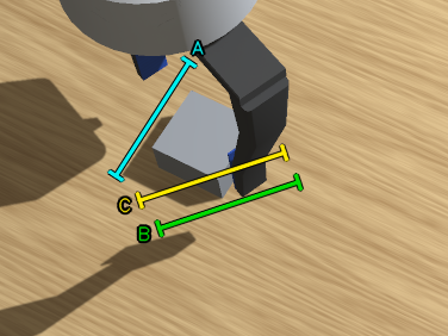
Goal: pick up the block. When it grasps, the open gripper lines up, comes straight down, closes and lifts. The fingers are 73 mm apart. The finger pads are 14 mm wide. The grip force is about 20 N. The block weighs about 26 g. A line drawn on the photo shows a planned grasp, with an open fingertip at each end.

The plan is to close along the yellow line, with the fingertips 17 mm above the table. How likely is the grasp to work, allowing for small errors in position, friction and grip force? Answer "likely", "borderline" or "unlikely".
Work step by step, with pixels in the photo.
Open fingertips: [139, 200] and [284, 152]
Way in: clear.
The fingers overlap it by 5 mm from their tips.
They meet a corner or a slope.
That's too steep for friction to hold.
Answer: unlikely
